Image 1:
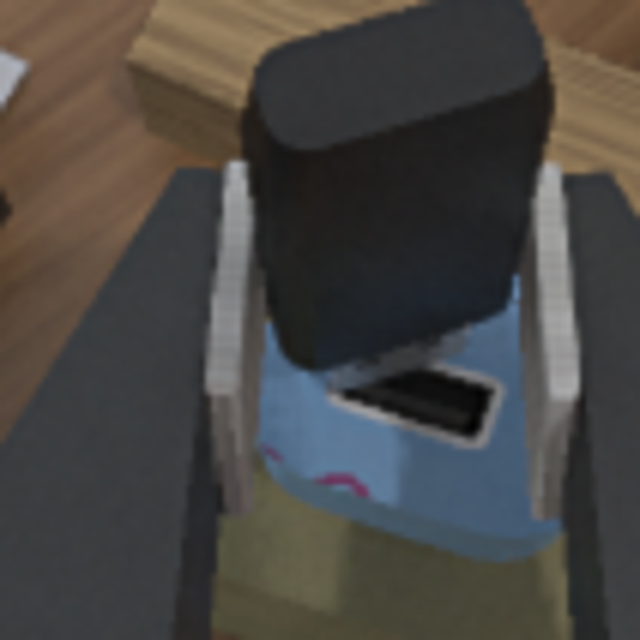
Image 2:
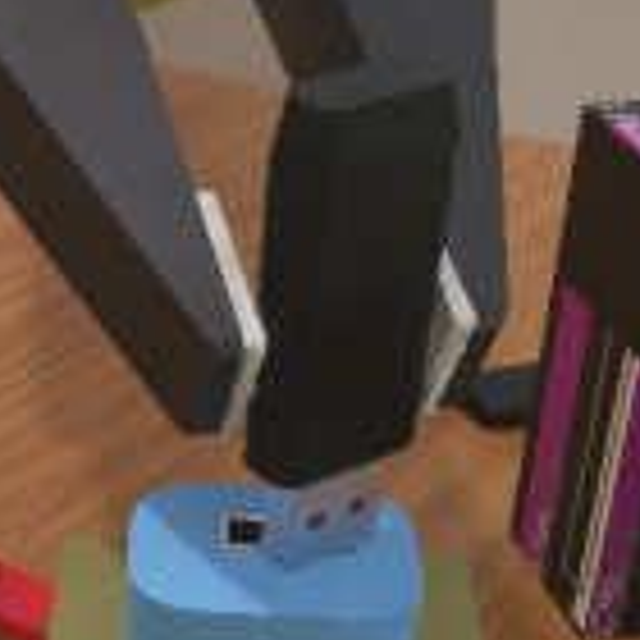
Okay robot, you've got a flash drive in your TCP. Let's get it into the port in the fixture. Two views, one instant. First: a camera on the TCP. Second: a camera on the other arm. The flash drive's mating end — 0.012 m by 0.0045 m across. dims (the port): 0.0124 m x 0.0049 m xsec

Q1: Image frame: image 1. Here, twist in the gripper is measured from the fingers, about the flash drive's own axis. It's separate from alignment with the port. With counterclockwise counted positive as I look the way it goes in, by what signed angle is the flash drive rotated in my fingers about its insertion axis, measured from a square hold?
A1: 19°
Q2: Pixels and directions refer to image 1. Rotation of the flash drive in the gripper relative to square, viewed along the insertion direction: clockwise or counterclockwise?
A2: Counterclockwise
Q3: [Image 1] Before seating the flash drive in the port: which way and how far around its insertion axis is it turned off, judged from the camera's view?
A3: counterclockwise 37°
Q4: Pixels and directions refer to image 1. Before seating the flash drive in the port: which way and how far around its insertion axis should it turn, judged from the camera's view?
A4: clockwise 37°
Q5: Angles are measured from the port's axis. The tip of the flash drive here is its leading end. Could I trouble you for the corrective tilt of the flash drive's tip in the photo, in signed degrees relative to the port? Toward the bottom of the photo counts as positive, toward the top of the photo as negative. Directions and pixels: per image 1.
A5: -3°
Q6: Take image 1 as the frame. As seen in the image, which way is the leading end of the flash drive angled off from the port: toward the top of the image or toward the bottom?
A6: bottom
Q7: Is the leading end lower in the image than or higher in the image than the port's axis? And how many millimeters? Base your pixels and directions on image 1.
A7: 3.6 mm higher
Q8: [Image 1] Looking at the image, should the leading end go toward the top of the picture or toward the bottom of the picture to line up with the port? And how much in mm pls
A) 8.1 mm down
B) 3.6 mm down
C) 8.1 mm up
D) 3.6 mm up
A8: B
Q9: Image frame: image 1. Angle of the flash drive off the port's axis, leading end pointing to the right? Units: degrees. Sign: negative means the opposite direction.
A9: 0
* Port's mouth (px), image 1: [414, 392]
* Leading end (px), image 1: [389, 350]
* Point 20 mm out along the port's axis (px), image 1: [421, 326]
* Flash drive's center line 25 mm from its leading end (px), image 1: [393, 240]
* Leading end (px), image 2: [317, 547]
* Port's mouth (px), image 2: [286, 534]
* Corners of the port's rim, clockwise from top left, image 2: [228, 519], [344, 524], [346, 550], [227, 544]
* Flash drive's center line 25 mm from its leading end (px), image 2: [342, 340]
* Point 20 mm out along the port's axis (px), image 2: [300, 369]
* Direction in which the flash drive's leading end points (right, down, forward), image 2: [0.03, 0.81, 0.58]
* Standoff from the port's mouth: 0.3 mm
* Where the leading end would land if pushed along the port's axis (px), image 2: [316, 550]
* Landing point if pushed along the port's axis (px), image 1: [389, 351]
